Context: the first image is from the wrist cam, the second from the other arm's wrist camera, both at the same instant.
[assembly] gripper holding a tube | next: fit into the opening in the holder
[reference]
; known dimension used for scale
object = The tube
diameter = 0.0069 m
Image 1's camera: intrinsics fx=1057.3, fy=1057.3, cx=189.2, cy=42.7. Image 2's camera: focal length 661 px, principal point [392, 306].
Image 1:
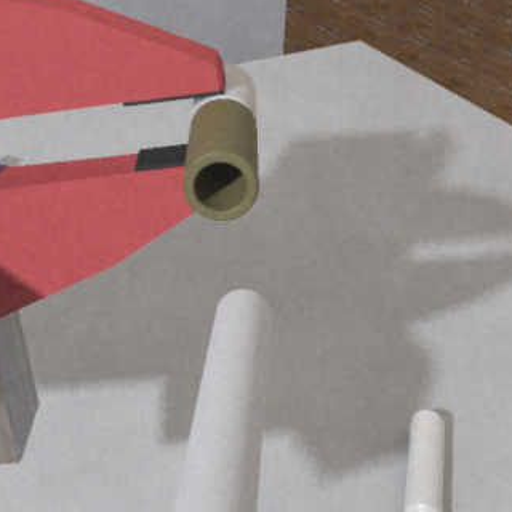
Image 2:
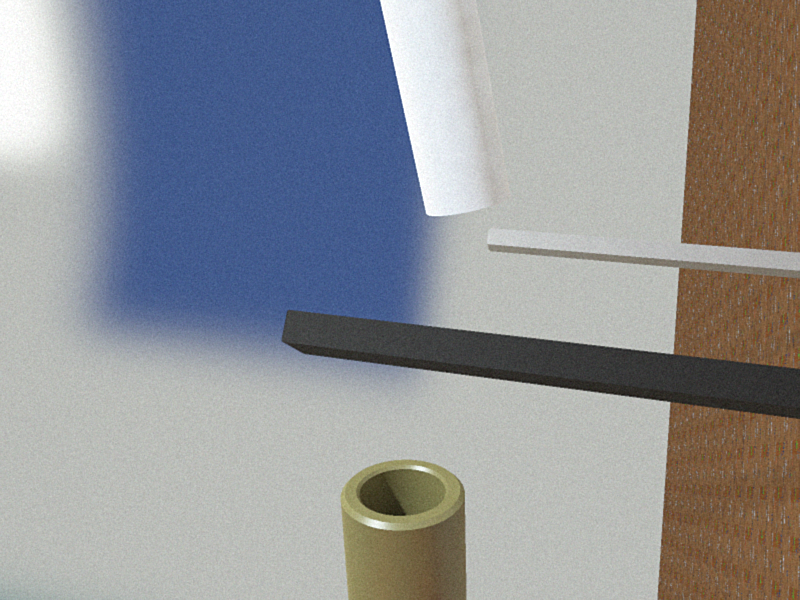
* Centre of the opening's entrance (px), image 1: [220, 187]
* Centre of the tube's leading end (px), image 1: [243, 315]
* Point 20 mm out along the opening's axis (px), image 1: [217, 255]
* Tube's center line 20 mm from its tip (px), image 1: [233, 388]
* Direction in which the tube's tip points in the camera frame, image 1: [0.11, -0.13, 0.99]
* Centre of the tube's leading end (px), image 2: [467, 204]
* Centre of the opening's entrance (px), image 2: [402, 488]
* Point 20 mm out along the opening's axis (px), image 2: [392, 269]
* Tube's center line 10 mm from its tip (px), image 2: [443, 77]
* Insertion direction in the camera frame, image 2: [0.05, 0.96, 0.28]
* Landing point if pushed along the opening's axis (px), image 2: [471, 473]
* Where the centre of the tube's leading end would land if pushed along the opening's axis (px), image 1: [243, 224]
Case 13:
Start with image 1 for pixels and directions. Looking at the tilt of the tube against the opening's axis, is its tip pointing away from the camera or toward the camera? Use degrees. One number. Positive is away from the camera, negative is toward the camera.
10
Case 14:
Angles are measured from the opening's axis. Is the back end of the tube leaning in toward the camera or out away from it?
toward
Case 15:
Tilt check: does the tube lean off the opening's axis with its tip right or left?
Right
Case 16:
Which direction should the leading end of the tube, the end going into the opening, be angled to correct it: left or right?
left
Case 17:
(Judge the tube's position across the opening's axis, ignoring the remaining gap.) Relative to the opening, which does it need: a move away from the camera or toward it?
toward
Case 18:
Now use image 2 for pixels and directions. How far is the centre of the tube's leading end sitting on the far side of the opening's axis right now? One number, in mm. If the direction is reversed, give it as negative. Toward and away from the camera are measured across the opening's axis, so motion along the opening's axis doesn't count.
2
